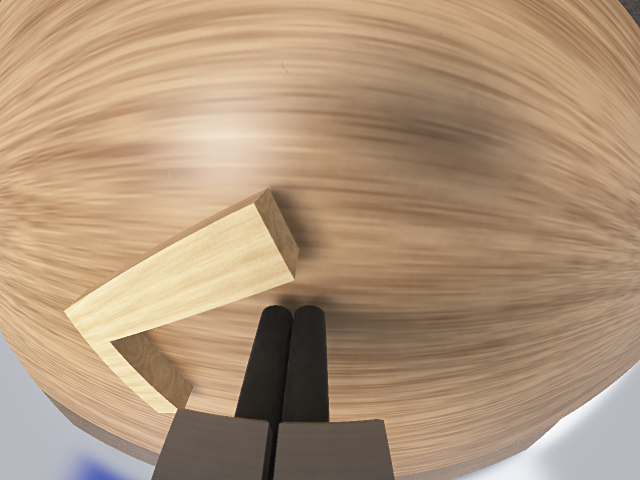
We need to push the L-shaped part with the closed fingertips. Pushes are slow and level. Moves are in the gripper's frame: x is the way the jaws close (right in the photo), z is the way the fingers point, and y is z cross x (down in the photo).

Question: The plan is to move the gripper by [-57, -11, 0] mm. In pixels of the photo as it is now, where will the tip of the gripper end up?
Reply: [156, 295]

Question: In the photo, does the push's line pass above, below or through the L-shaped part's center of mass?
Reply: Above it

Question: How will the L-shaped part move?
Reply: It slides, and turns counterclockwise by about 20° (seen from above).
